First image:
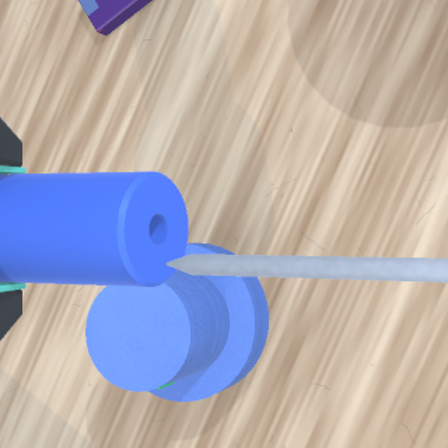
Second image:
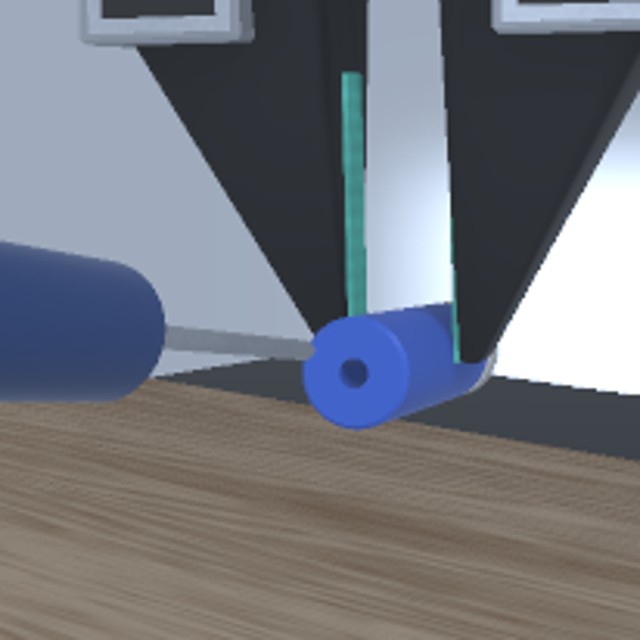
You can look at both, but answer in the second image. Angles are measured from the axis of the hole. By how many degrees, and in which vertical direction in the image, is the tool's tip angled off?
6° down
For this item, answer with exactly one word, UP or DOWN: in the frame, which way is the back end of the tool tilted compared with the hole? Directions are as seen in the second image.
UP
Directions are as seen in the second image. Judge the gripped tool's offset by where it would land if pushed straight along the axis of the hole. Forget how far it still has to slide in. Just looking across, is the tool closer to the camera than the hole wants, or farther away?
farther away
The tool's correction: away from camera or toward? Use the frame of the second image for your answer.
Toward the camera.
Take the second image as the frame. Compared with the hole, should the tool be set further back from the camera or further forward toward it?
Further forward
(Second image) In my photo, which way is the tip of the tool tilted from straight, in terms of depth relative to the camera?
Away from the camera
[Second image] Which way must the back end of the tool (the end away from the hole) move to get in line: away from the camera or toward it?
Away from the camera
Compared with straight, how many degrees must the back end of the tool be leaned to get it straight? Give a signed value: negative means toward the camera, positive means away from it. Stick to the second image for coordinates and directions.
+2°
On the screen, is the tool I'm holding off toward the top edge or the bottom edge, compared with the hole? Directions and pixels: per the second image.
top
